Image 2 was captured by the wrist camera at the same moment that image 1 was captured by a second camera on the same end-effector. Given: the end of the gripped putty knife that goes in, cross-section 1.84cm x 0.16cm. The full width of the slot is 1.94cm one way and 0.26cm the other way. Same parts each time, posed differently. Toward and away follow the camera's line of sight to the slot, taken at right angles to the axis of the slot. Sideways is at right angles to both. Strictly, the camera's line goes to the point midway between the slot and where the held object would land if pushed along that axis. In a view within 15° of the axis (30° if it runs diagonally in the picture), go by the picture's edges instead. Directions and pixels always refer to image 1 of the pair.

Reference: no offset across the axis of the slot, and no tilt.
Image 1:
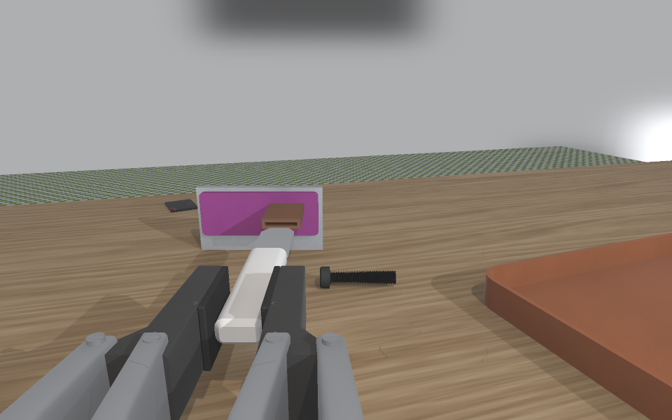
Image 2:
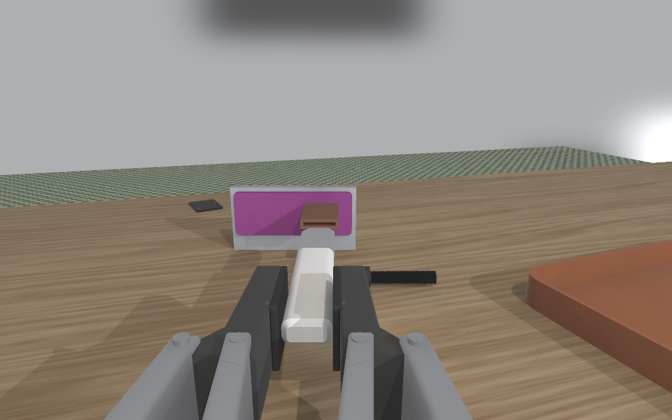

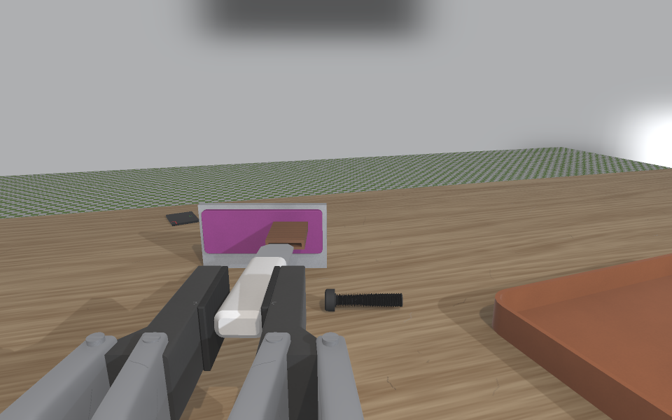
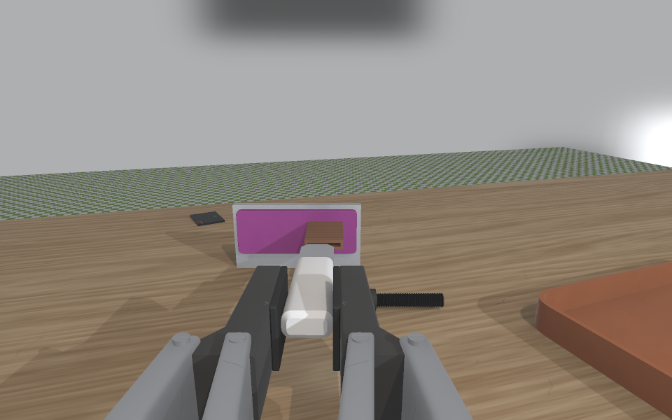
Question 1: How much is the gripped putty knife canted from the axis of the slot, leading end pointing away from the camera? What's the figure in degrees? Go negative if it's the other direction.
+6.4
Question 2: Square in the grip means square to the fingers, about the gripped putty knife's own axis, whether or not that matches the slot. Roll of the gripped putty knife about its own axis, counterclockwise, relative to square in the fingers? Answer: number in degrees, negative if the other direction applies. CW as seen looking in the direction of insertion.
-0.4

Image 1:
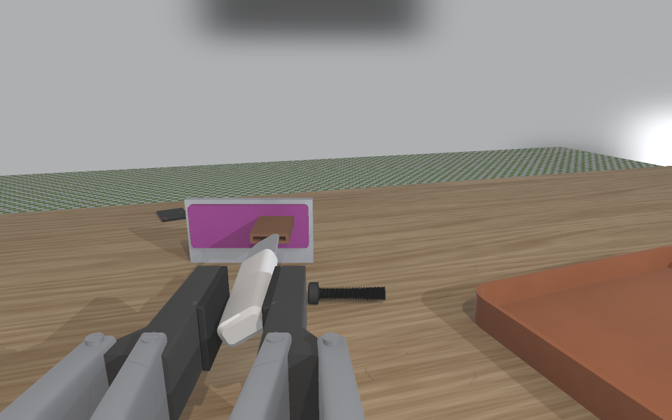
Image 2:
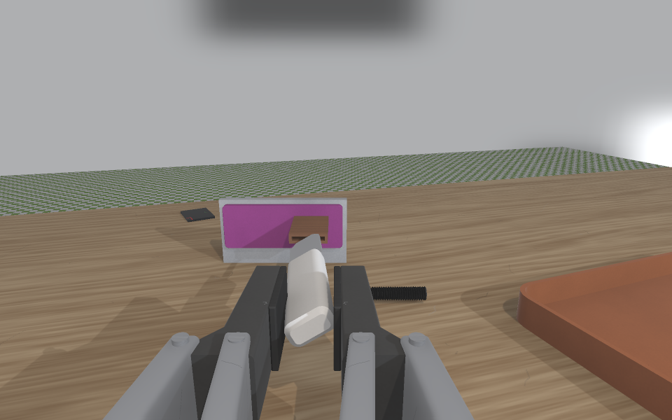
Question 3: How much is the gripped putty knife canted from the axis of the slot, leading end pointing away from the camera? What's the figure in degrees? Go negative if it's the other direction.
+6.0
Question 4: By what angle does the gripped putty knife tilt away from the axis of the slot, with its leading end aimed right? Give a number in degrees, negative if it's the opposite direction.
-2.8
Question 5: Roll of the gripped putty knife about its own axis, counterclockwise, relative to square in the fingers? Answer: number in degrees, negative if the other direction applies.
+29.5

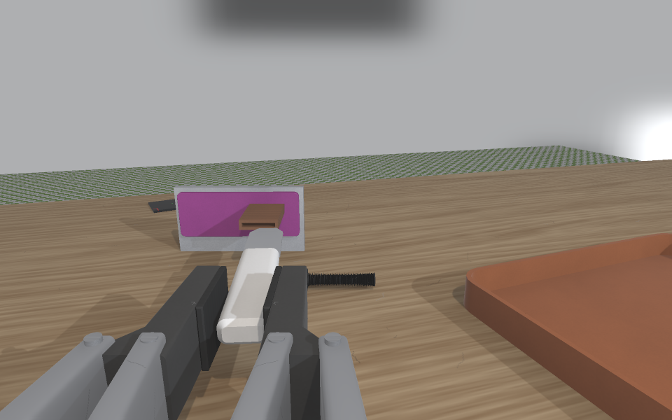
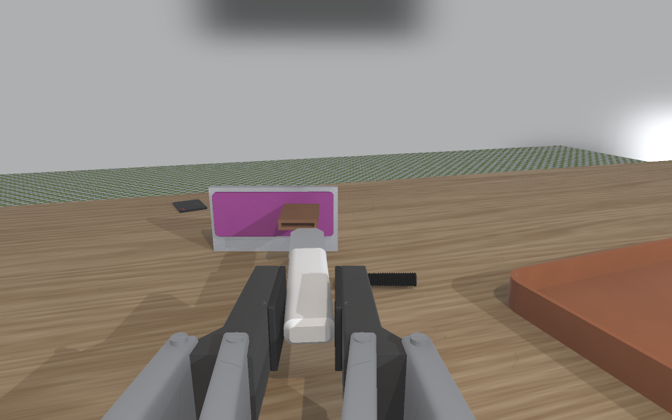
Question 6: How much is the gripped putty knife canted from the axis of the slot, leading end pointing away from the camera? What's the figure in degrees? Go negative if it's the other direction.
+2.0
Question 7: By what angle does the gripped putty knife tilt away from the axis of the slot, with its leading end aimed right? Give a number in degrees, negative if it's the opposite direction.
-3.4
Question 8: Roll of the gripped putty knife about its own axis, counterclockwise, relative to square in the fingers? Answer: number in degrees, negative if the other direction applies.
0.0
